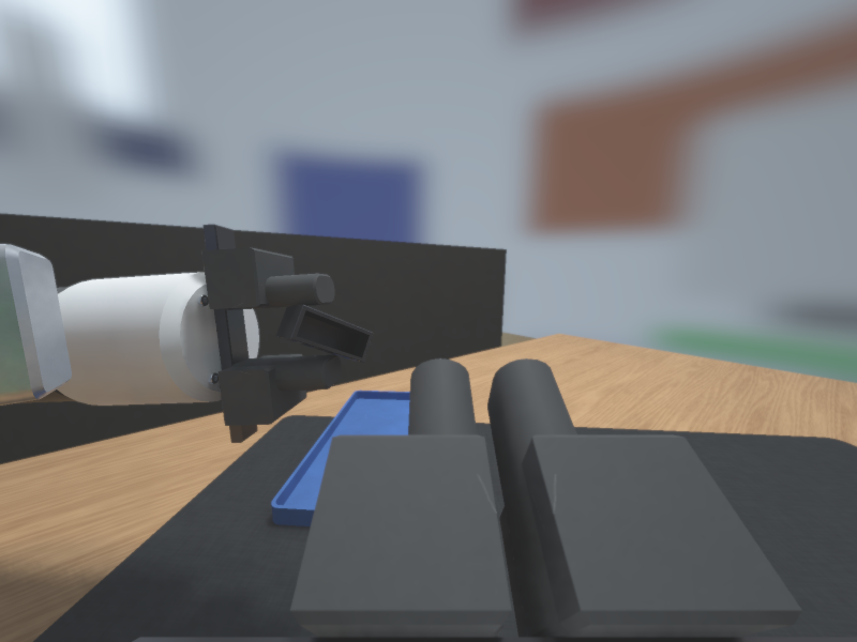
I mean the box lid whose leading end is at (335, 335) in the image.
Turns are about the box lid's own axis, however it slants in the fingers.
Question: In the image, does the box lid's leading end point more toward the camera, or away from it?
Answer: toward

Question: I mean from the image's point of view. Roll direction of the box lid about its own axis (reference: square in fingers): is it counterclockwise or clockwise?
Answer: clockwise
